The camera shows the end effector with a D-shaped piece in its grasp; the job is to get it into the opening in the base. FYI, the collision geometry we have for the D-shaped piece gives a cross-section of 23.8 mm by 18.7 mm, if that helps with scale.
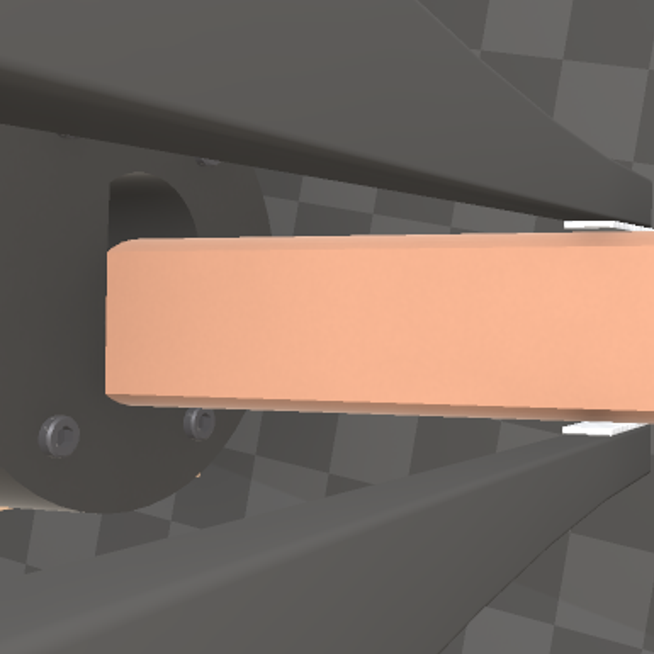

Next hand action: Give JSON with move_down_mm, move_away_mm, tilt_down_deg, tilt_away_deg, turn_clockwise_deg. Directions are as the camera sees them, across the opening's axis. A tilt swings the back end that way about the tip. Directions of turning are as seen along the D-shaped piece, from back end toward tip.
{"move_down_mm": -9.4, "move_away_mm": 1.9, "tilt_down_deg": 0, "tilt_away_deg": 0, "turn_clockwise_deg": 1}
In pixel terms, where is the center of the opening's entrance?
(143, 256)
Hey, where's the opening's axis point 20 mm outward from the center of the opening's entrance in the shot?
(261, 255)
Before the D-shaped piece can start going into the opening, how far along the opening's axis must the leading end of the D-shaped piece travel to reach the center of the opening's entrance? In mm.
1.4 mm
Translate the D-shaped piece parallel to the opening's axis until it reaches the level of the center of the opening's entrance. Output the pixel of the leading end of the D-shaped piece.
(133, 322)
